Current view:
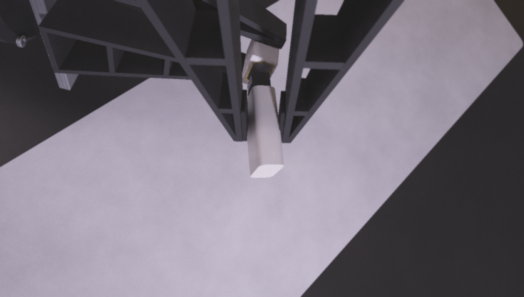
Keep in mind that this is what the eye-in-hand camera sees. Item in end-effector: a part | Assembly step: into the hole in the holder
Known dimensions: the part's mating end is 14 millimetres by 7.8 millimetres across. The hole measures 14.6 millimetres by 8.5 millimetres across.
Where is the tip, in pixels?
(257, 80)

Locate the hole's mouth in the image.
(258, 74)

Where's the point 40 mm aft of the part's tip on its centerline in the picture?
(265, 162)

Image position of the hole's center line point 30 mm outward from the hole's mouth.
(250, 124)

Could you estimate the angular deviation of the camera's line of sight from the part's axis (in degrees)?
58°

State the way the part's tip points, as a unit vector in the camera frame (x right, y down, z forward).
[-0.09, -0.94, 0.33]

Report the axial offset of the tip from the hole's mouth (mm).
4.1 mm

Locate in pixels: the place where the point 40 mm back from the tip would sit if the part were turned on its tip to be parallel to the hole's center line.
(246, 153)

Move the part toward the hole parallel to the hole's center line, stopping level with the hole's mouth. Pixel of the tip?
(258, 74)

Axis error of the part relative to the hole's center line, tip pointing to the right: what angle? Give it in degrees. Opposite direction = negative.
-12

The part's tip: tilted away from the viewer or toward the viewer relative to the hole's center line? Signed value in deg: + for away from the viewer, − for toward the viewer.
-12

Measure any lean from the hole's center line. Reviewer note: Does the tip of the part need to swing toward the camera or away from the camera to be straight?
The tip needs to swing 12° away from the camera.

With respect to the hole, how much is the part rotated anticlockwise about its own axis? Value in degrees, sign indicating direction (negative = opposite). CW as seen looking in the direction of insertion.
5

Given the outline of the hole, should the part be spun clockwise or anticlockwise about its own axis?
clockwise

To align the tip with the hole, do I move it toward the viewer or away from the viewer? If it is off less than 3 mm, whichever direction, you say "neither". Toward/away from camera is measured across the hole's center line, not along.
neither
